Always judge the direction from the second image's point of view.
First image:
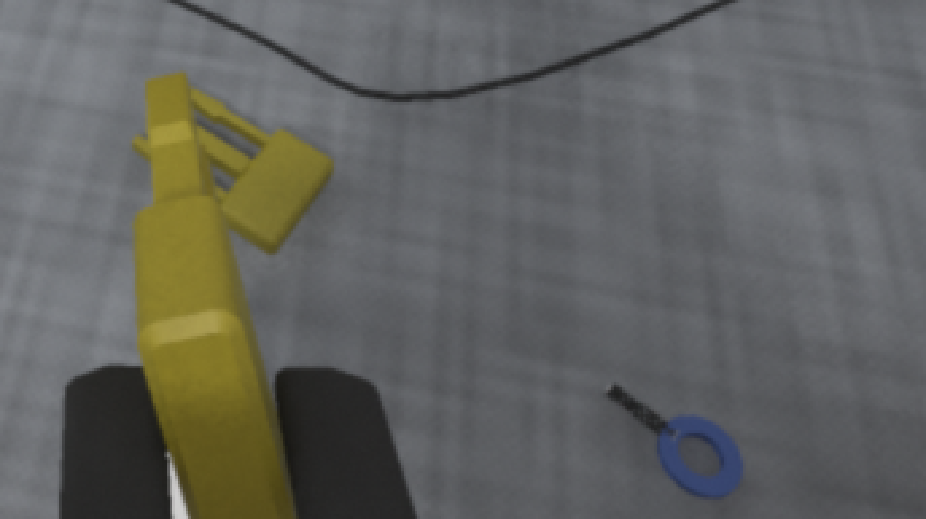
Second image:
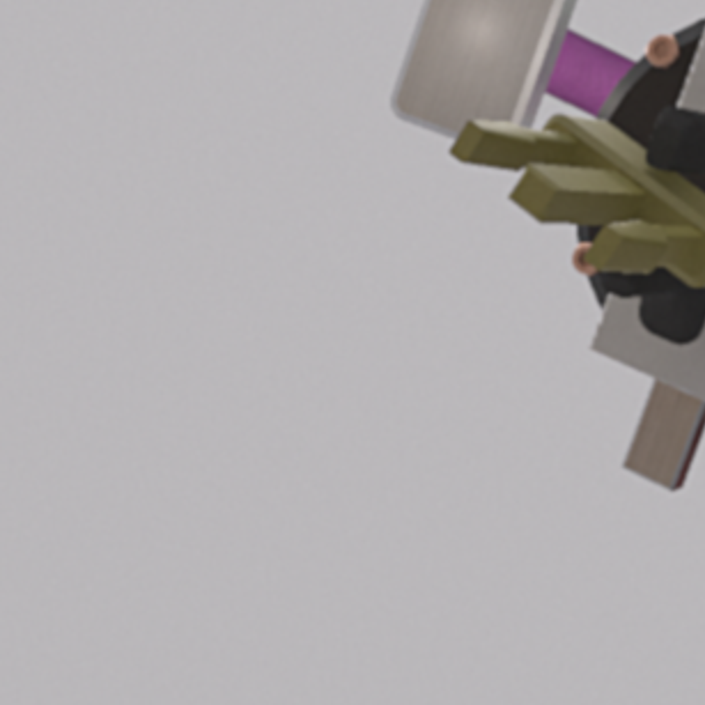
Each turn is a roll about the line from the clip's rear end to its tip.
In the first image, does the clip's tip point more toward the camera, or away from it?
away
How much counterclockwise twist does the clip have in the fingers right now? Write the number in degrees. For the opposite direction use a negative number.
-15
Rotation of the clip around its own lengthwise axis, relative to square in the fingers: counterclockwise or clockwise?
clockwise
